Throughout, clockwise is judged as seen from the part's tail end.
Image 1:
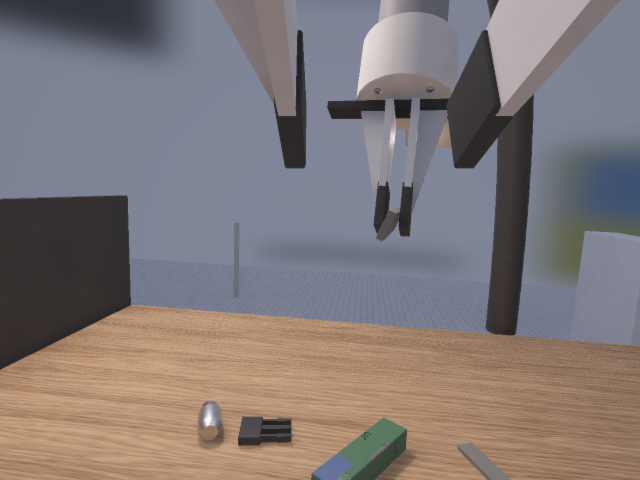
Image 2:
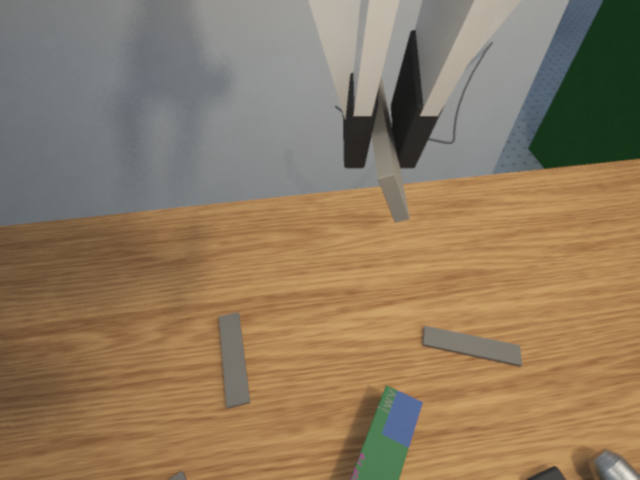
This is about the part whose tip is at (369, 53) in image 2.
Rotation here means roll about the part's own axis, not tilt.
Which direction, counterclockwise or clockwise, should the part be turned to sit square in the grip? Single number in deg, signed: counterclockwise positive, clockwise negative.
-22
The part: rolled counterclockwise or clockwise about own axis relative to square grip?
counterclockwise
